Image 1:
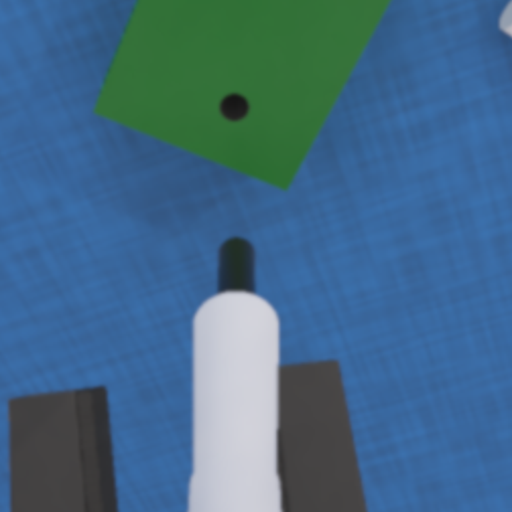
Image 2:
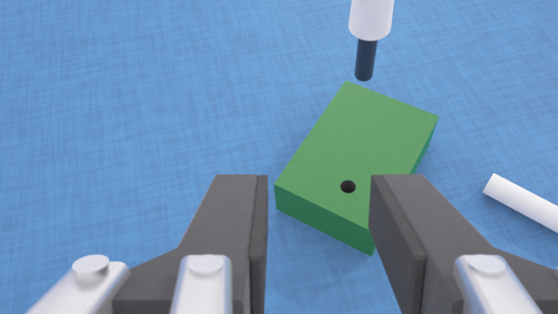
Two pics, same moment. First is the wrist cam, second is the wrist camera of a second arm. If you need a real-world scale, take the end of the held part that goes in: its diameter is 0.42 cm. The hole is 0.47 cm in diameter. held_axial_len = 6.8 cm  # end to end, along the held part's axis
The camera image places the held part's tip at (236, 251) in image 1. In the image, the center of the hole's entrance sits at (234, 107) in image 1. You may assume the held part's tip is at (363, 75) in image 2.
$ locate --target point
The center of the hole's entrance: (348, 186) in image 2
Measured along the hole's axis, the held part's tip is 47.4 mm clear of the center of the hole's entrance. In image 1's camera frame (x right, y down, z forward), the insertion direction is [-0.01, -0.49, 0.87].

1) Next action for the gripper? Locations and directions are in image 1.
Shift the held part 1 mm to the far side. Then guide it straight in.
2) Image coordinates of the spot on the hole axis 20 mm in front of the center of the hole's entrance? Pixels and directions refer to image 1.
(234, 160)
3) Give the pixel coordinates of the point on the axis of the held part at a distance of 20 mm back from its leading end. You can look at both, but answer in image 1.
(235, 360)
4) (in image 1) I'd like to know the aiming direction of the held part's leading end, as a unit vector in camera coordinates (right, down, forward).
[0.00, -0.50, 0.87]
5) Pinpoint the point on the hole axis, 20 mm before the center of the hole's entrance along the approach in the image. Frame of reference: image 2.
(353, 148)
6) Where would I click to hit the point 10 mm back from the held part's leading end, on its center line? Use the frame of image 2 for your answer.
(367, 42)
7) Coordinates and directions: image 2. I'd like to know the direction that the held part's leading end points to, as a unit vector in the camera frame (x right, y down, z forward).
[0.05, 0.56, 0.82]
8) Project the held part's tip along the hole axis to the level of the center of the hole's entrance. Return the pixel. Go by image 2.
(348, 183)
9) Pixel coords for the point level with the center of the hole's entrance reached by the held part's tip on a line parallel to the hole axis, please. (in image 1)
(235, 99)
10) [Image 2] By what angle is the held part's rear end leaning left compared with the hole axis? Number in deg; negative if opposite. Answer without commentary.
0
